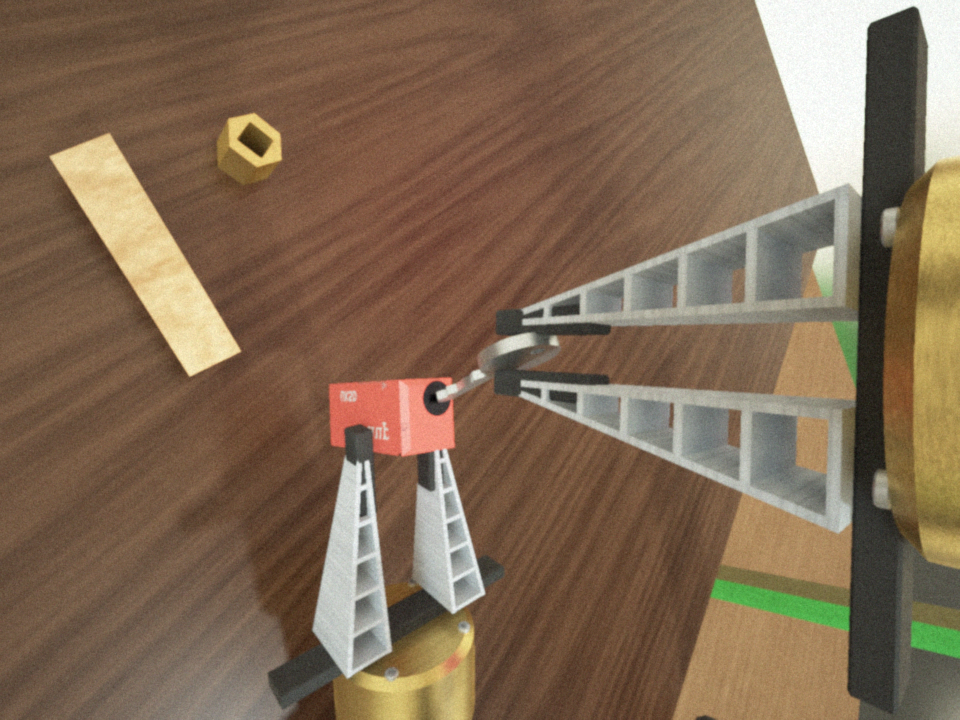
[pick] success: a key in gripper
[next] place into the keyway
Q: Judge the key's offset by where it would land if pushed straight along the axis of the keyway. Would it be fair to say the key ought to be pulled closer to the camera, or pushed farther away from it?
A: pushed
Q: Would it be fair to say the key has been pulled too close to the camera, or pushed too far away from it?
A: pulled
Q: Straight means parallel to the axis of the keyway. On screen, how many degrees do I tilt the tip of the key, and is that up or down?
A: 18°, up
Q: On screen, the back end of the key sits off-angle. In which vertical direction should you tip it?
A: Down
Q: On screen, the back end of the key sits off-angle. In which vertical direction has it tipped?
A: Up
